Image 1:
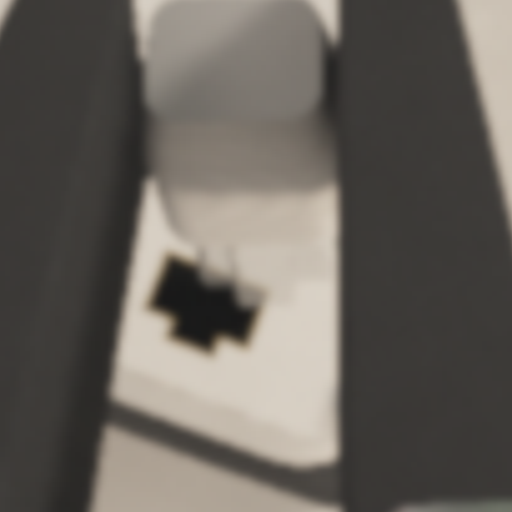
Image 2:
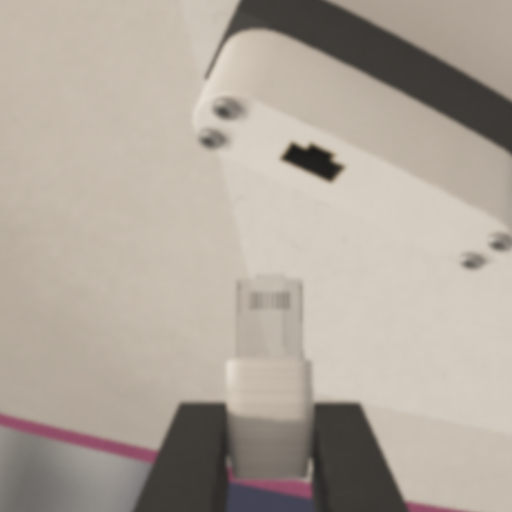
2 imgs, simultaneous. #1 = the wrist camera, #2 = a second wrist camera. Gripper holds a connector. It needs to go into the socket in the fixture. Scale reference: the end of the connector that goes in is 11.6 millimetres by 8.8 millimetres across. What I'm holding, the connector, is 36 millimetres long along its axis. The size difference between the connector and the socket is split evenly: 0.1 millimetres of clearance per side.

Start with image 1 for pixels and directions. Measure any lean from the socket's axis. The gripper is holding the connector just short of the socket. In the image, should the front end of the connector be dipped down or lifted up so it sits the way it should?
up
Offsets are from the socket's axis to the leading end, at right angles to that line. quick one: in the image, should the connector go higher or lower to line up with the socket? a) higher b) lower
a
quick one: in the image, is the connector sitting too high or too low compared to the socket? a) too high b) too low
b
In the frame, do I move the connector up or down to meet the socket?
up
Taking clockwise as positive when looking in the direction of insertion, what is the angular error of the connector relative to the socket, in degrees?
-19°
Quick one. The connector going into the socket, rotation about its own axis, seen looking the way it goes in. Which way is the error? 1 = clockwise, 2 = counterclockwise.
2
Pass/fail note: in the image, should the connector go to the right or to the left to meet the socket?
To the left
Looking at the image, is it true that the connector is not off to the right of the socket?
No
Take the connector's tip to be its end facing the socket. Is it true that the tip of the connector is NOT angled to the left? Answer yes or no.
yes
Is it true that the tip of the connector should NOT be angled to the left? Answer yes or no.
no
